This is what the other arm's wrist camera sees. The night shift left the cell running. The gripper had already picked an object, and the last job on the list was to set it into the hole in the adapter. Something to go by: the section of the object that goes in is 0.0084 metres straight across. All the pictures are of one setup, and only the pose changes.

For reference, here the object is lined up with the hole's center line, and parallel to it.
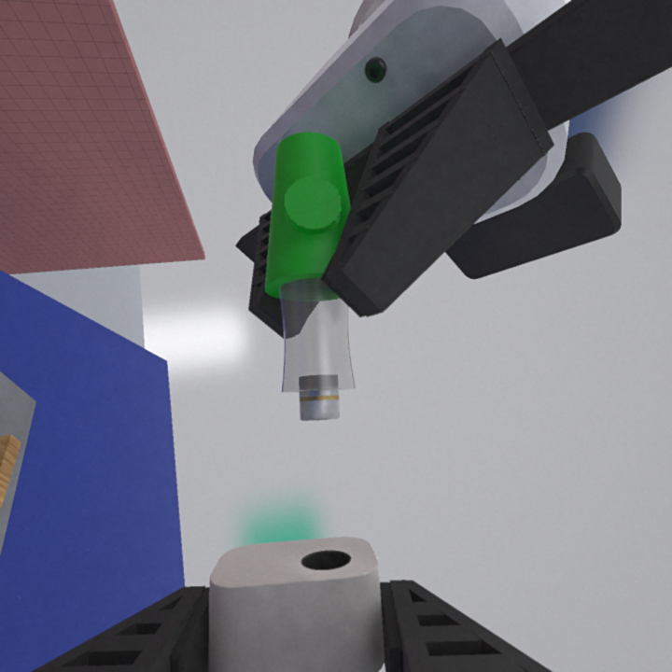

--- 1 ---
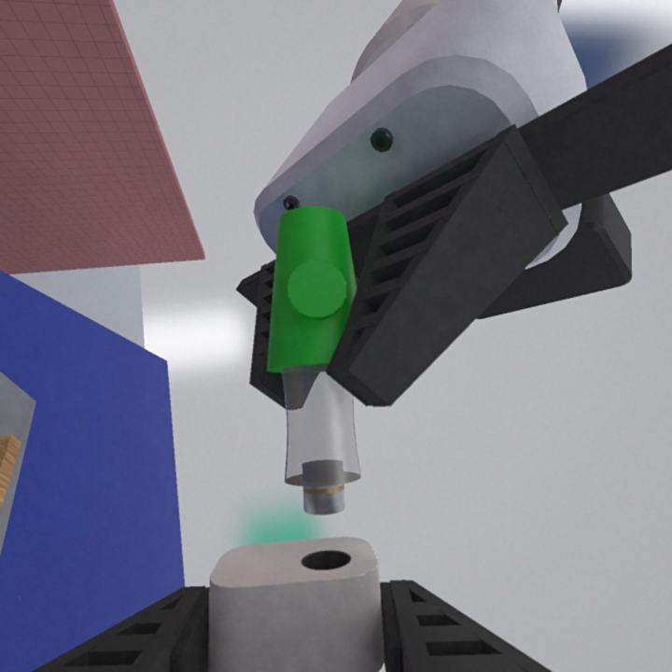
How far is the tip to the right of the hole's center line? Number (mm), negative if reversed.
0

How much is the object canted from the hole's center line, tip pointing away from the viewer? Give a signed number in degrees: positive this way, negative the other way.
0
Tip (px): (324, 509)
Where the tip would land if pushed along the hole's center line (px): (326, 559)
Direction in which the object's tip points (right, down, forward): [0.05, 0.98, -0.19]

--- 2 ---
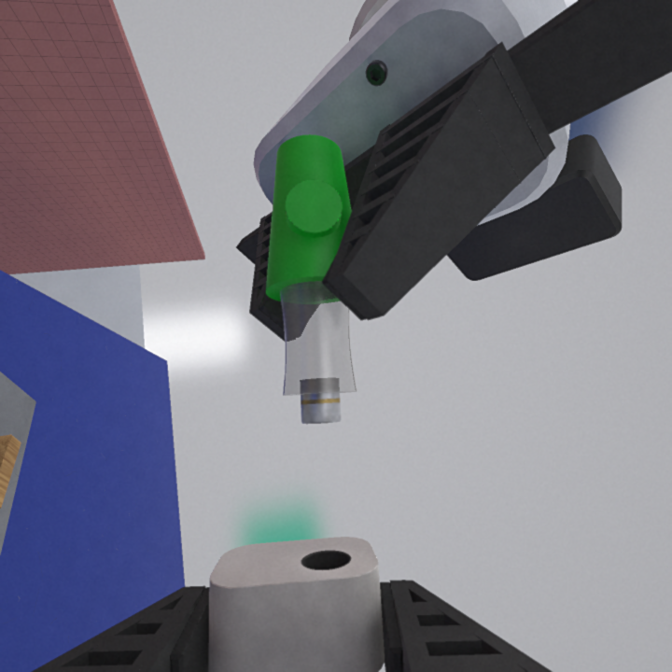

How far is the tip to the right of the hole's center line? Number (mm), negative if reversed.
0

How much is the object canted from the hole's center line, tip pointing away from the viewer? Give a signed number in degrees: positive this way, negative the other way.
0
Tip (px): (321, 422)
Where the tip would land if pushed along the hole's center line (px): (327, 559)
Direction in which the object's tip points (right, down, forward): [0.05, 0.98, -0.19]

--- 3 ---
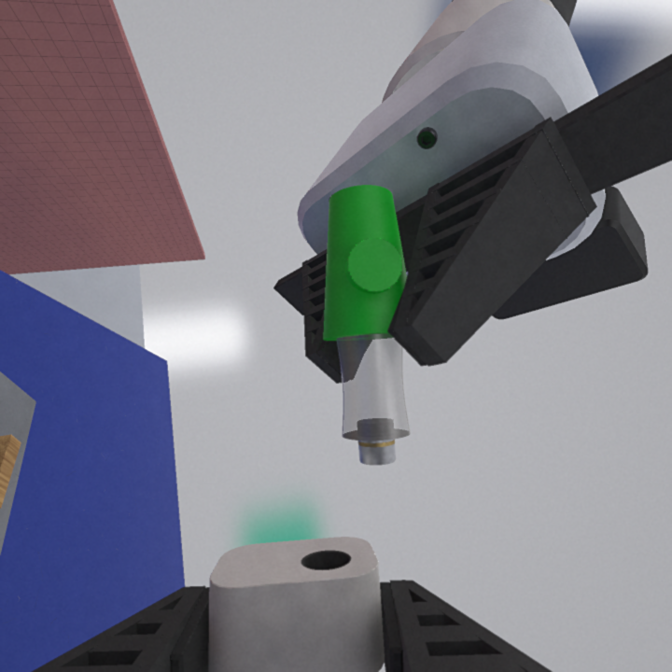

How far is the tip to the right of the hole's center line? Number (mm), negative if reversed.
12

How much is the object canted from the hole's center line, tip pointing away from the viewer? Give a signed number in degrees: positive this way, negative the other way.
5
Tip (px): (377, 460)
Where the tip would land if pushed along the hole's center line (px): (383, 539)
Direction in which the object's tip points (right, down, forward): [0.06, 0.99, -0.10]

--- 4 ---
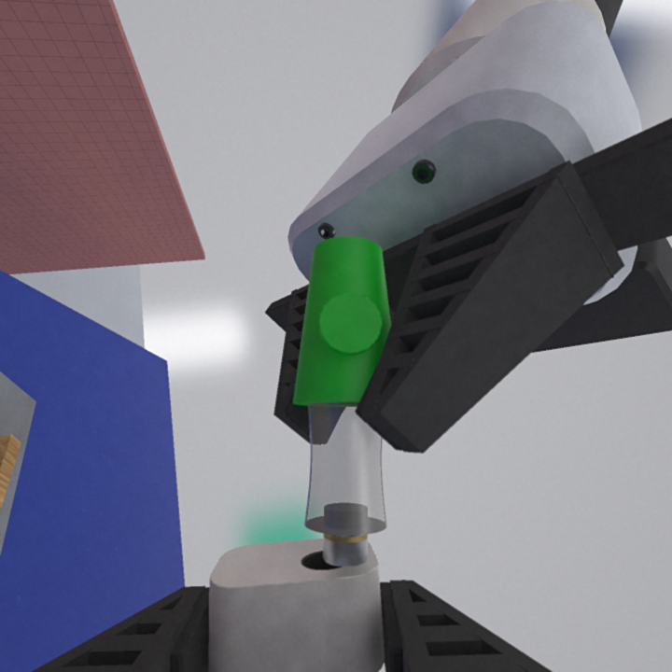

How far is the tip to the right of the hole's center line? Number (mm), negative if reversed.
4

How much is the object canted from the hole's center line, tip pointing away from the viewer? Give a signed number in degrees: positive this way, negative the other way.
-3
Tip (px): (345, 558)
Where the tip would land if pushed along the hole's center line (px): (345, 567)
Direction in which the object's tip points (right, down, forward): [-0.01, 0.97, -0.24]

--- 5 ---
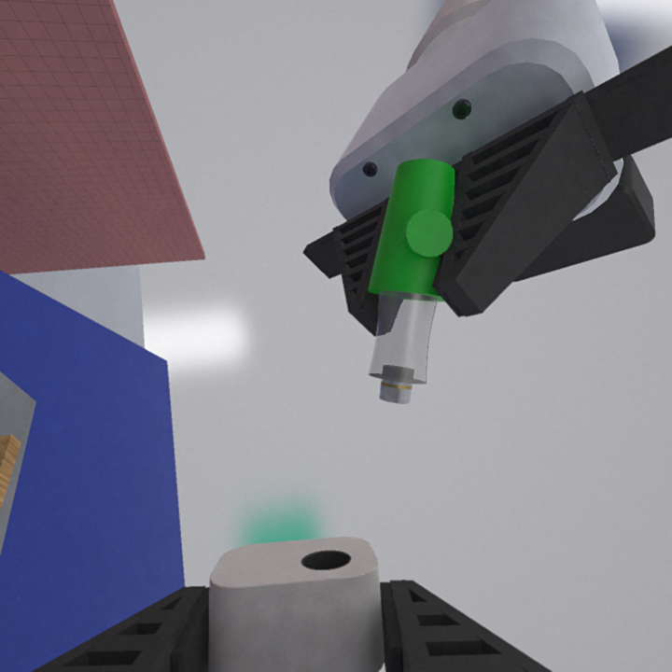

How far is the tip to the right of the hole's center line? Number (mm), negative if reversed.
18

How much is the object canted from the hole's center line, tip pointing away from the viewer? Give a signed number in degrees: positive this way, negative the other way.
10
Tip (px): (394, 400)
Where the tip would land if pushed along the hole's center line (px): (403, 519)
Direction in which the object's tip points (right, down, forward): [-0.13, 0.99, 0.00]

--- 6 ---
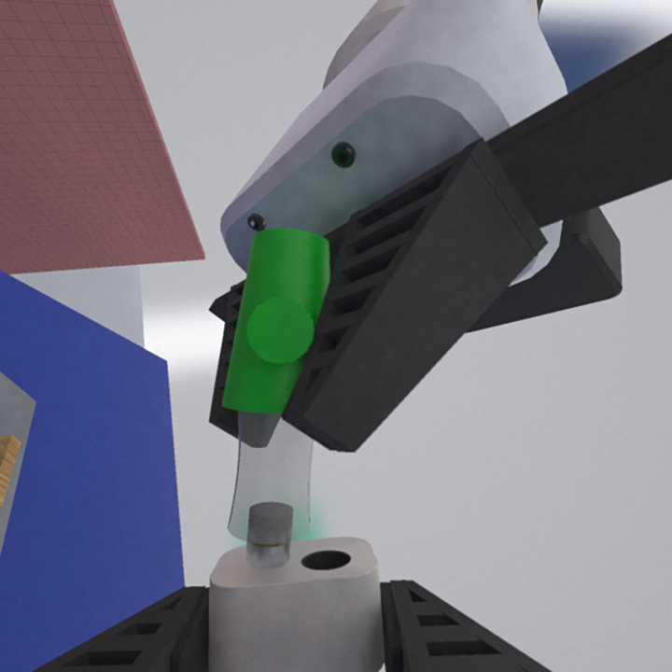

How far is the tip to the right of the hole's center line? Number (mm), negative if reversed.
-11

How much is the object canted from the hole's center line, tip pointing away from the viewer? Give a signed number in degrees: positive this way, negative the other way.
6
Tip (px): (267, 558)
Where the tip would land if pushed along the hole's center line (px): (267, 568)
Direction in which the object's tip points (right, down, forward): [-0.06, 0.99, -0.11]
